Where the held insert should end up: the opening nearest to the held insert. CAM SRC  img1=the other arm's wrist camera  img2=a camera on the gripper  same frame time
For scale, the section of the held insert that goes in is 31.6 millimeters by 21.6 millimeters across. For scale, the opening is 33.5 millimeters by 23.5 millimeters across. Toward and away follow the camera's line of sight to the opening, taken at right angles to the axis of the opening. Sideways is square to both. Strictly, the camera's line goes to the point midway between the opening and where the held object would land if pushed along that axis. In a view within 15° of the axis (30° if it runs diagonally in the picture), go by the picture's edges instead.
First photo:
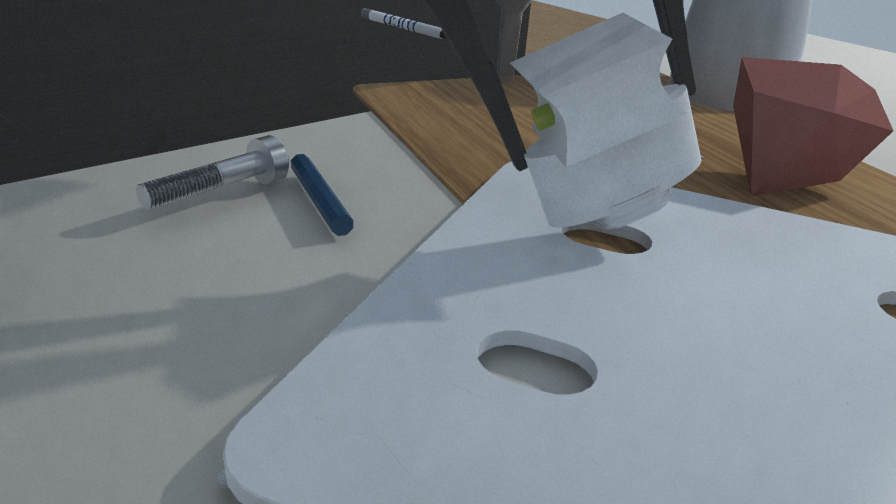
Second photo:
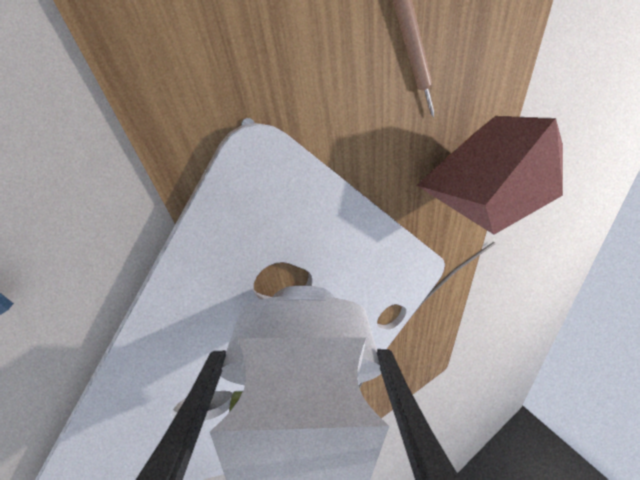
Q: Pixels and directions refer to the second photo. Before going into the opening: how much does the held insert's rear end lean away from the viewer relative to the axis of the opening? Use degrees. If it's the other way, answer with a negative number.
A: -10.3

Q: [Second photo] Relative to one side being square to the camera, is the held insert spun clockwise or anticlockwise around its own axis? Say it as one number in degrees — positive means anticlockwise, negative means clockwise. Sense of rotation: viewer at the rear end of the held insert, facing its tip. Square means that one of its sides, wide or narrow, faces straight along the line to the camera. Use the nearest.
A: 0.0

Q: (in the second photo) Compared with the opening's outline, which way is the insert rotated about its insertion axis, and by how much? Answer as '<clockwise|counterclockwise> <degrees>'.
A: counterclockwise 35.0

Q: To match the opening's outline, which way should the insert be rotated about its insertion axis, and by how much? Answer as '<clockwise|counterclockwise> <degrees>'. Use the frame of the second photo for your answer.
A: clockwise 35.0

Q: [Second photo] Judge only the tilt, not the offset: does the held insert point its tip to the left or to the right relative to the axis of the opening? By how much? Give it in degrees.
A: Right, 22.9 degrees

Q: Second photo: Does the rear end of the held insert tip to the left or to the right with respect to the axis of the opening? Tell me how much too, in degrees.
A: Left, 22.9 degrees

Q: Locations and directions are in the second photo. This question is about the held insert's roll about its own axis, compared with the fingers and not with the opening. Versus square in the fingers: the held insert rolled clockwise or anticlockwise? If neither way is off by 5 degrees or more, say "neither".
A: neither

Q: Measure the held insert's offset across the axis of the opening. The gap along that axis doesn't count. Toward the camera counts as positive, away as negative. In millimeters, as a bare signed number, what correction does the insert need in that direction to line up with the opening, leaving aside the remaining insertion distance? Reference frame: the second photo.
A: 4.7

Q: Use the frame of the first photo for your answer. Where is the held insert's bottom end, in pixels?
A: (628, 206)

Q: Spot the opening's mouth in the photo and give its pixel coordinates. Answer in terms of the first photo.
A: (606, 234)

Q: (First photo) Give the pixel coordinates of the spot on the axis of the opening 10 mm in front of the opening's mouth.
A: (610, 210)

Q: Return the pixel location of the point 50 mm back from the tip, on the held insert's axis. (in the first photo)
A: (593, 80)

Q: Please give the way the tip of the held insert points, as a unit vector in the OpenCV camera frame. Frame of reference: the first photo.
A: [0.35, 0.77, 0.53]

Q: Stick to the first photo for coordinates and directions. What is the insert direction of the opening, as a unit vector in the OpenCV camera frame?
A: [-0.07, 0.87, 0.48]

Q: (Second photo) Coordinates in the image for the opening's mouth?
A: (284, 284)

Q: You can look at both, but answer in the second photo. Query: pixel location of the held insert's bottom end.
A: (303, 302)

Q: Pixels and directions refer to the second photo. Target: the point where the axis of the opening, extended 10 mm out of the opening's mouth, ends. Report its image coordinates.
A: (292, 296)

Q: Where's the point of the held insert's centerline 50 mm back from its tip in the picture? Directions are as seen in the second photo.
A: (301, 419)

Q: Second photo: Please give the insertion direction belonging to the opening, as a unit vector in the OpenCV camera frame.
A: [-0.46, -0.44, 0.77]

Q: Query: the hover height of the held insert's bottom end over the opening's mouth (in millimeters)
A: 13.0 mm

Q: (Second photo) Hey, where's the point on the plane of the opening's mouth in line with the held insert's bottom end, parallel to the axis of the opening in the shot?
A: (293, 287)

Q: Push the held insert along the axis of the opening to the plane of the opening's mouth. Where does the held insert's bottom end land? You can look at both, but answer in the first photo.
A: (621, 238)

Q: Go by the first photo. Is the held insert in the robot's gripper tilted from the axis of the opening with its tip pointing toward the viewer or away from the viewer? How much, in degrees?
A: Away, 12.4 degrees

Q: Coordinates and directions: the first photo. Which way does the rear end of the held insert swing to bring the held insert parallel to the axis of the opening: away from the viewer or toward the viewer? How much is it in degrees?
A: Away, 12.4 degrees
